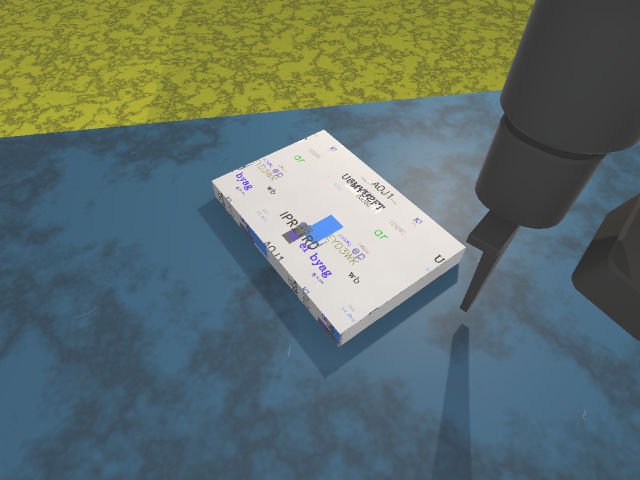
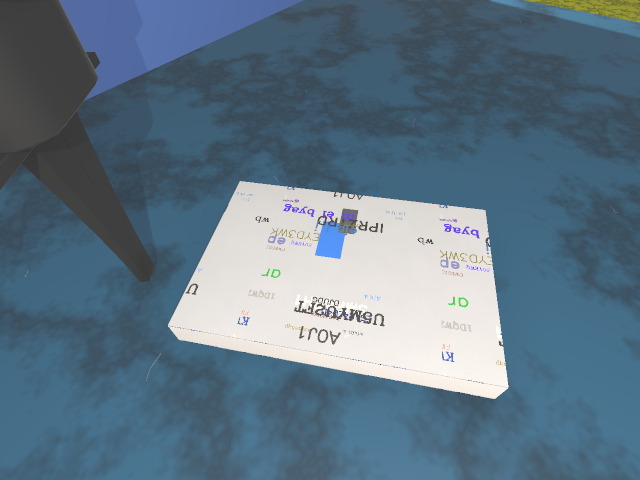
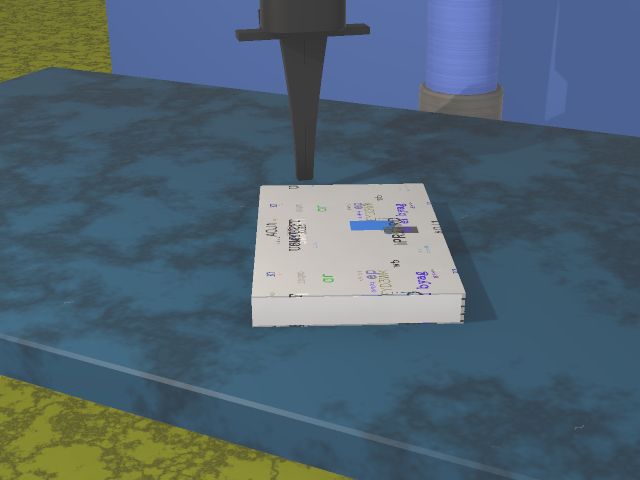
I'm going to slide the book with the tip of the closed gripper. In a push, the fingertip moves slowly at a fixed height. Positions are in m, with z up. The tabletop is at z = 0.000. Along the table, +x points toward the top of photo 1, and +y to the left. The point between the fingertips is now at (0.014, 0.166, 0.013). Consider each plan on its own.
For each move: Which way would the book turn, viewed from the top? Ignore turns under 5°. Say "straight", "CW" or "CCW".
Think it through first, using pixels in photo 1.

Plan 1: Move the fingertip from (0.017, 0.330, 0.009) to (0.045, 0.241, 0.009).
Center of mass: (330, 219)
Path: (242, 304) to (360, 273)
Looking along the push, its line passes 0.059 m right of the center of mass.
Pushing on the right turns it counterclockwise.
Answer: CCW

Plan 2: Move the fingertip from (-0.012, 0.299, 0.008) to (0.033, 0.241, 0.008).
Center of mass: (330, 219)
Path: (283, 341) to (361, 287)
Looking along the push, its line passes 0.067 m right of the center of mass.
Pushing on the right turns it counterclockwise.
Answer: CCW

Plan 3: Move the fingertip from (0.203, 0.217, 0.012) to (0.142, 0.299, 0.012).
Center of mass: (330, 219)
Path: (375, 141) to (291, 183)
Looking along the push, its line passes 0.055 m right of the center of mass.
Pushing on the right turns it counterclockwise.
Answer: CCW

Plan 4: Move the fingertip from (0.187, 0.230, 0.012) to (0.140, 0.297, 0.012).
Center of mass: (330, 219)
Path: (364, 151) to (293, 184)
Looking along the push, its line passes 0.052 m right of the center of mass.
Pushing on the right turns it counterclockwise.
Answer: CCW

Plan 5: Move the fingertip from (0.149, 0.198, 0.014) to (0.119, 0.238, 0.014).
Center of mass: (330, 219)
Path: (401, 177) to (360, 200)
The line of the push goes through the center of mass.
That leaves almost no lever to turn it.
Answer: straight

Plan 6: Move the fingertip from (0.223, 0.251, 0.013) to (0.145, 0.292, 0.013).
Center of mass: (330, 219)
Path: (341, 128) to (298, 180)
Looking along the push, its line passes 0.047 m right of the center of mass.
Pushing on the right turns it counterclockwise.
Answer: CCW
